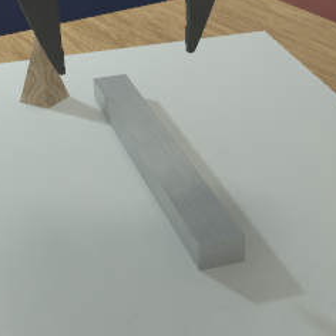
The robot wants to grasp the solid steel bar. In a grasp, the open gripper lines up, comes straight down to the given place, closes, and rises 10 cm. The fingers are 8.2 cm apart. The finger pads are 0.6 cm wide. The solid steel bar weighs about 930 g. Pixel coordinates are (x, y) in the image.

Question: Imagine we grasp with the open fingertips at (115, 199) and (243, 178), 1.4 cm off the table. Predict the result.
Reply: It swings in the fingers, since they grip too far from its center of mass.
